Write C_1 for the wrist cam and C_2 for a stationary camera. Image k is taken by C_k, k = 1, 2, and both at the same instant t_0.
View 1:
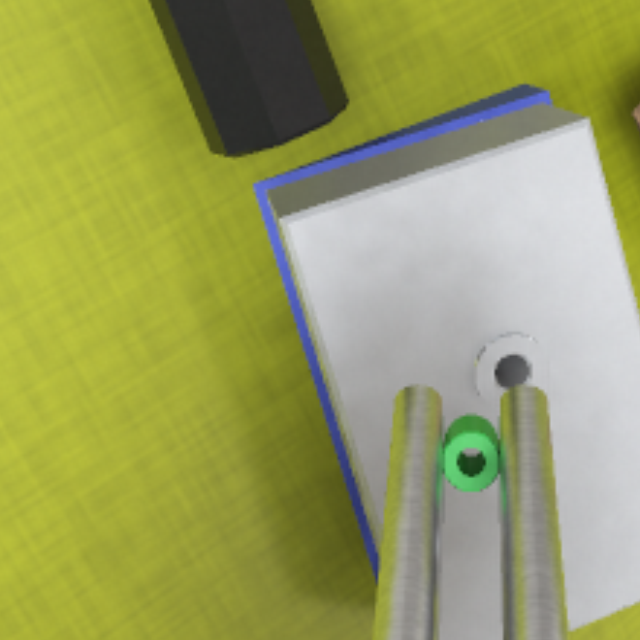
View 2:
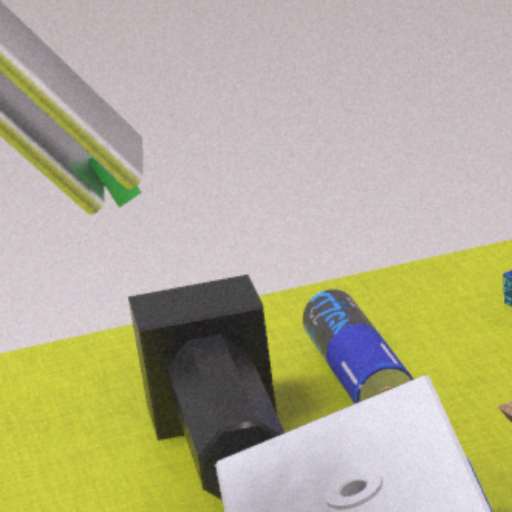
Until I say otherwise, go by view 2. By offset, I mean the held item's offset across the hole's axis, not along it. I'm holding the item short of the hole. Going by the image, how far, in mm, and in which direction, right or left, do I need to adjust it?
21.8 mm, right
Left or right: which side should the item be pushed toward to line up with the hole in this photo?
right
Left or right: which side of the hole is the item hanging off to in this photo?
left
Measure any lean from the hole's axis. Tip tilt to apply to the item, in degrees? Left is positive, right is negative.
+9°
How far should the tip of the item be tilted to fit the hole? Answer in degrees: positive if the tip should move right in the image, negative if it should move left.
-9°
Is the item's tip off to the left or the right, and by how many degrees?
The right, 9°
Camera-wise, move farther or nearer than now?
Nearer
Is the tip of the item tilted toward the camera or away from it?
toward
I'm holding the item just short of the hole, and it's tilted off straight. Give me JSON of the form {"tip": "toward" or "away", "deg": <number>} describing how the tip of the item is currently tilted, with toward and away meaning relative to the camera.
{"tip": "toward", "deg": 17}
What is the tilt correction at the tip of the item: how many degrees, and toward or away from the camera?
17° away from the camera
